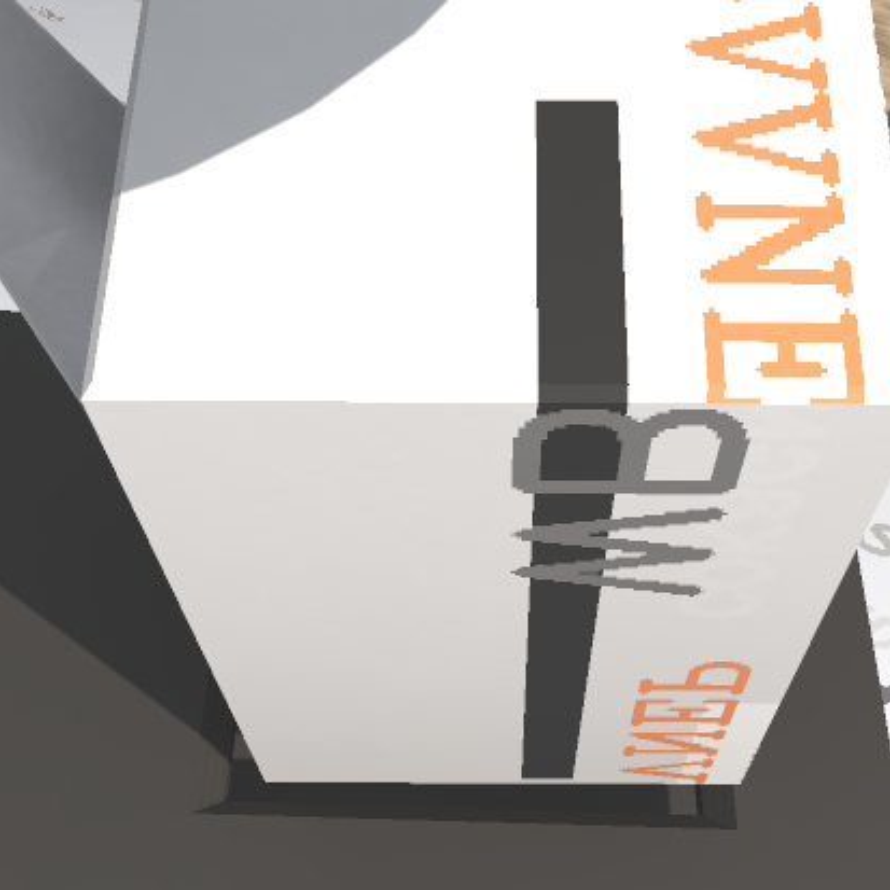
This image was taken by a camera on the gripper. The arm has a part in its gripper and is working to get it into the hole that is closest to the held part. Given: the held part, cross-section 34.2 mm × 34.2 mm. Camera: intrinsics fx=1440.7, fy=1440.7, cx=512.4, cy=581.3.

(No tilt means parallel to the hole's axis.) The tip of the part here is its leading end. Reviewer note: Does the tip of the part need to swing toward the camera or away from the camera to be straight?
The tip needs to swing 9° toward the camera.
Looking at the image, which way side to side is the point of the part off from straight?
Right
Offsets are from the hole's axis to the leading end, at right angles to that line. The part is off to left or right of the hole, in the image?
Right
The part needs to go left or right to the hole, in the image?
Left
